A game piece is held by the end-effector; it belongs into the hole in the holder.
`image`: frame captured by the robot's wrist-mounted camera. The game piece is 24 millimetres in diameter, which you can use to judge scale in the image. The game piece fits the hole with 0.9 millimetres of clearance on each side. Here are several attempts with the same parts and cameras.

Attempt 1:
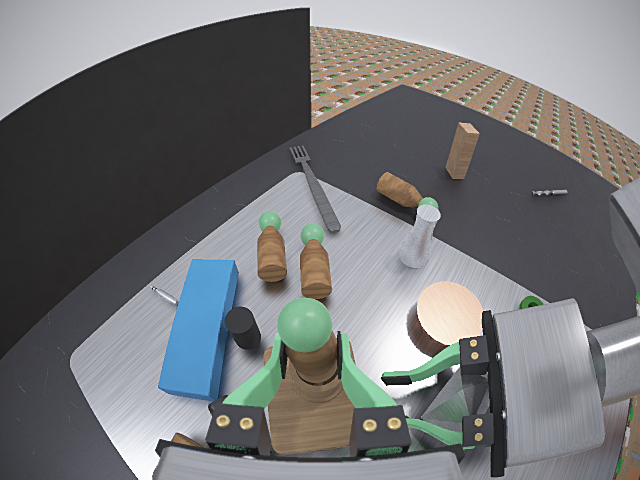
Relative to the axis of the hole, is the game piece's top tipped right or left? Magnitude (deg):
Left, 4 deg
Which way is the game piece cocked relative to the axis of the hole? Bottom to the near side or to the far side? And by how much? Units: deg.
Far side, 3 deg
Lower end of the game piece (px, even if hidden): (316, 362)
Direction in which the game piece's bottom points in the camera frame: [0.07, 0.61, 0.79]
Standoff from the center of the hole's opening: 4 mm

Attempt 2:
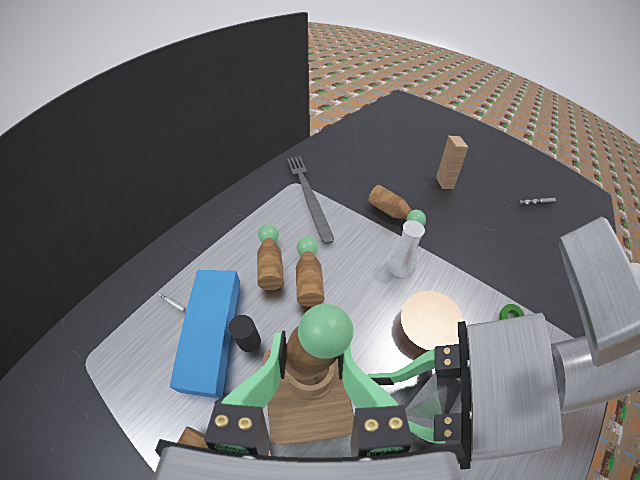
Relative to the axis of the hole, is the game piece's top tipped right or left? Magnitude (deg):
Right, 10 deg
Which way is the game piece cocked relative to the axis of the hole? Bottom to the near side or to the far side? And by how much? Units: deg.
Far side, 8 deg
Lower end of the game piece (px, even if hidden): (303, 359)
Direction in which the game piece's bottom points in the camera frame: [-0.20, 0.54, 0.81]
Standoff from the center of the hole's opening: 32 mm

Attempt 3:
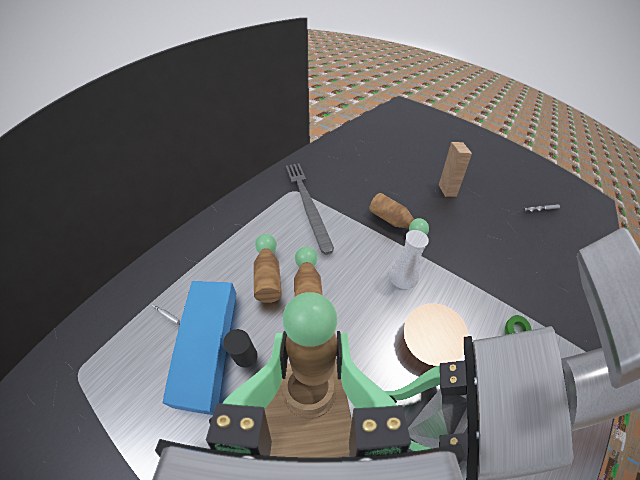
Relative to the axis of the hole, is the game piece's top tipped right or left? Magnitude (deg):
0 deg
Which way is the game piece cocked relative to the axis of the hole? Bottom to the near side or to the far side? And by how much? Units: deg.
0 deg
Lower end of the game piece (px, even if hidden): (313, 365)
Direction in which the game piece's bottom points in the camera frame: [0.00, 0.67, 0.74]
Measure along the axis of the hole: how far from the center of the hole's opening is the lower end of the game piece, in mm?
Unclear from nearly end-on: about 13 to 33 mm. A look from the side would settle it.
